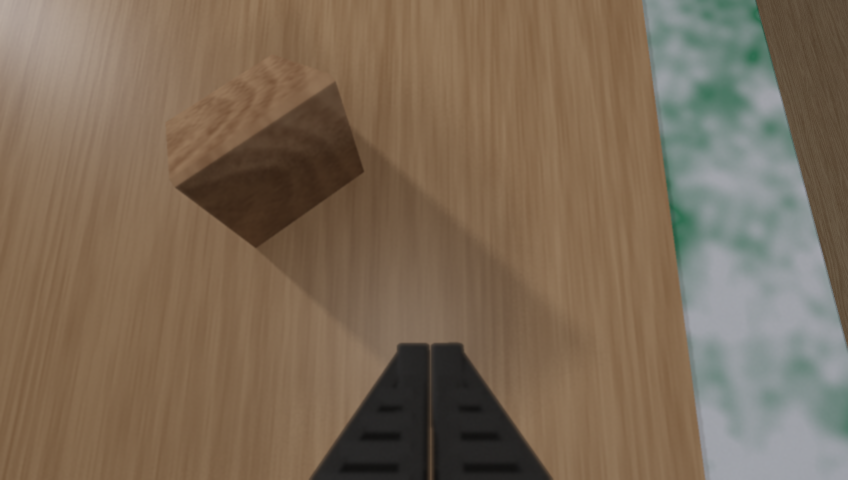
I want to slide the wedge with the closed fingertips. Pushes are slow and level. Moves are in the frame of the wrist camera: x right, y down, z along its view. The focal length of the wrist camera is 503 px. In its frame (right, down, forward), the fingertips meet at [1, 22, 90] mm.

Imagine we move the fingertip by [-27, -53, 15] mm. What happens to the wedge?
It slides, and turns counterclockwise by about 20° (seen from above).
